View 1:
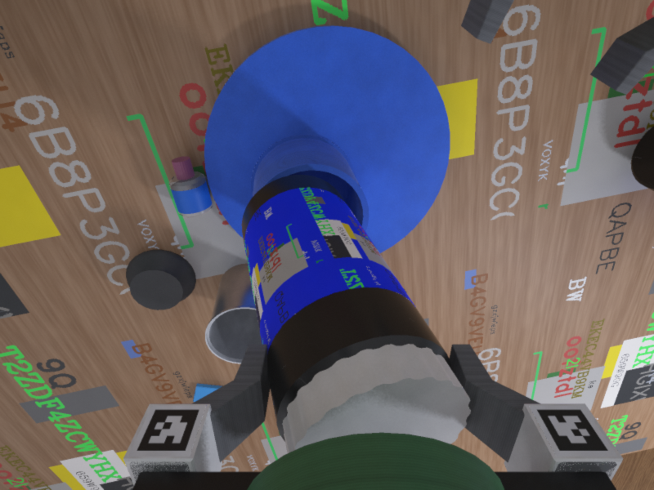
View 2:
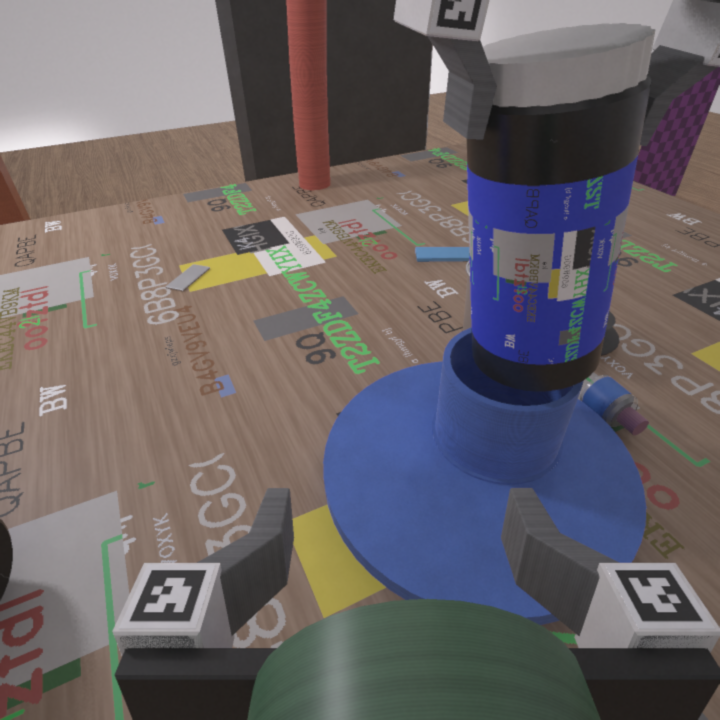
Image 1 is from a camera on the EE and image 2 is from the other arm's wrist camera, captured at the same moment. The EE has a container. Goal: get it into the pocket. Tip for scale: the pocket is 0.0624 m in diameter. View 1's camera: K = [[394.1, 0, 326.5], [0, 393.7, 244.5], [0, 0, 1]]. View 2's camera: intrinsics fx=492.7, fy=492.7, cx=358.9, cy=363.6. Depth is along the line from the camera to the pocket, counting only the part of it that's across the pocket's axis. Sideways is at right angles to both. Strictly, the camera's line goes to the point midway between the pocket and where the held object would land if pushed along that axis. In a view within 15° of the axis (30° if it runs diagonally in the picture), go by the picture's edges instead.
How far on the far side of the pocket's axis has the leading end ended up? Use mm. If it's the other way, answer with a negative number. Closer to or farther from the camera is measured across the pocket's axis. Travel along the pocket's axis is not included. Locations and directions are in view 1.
-3.6
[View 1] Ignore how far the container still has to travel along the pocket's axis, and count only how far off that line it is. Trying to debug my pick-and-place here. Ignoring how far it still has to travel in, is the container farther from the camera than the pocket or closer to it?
Closer
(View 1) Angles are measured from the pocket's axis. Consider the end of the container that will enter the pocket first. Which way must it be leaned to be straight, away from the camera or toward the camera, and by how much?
Away from the camera, 4°
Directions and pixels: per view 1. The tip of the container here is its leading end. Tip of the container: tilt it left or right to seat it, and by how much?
Right by 7°
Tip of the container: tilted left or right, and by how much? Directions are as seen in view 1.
Left by 7°
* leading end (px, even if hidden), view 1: (295, 222)
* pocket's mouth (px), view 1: (311, 220)
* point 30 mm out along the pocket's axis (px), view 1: (316, 247)
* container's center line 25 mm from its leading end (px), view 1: (304, 246)
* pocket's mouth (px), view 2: (511, 362)
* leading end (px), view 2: (533, 353)
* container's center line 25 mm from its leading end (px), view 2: (536, 311)
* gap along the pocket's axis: 5.8 mm
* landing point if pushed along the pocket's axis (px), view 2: (531, 361)
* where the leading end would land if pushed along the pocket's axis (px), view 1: (294, 218)
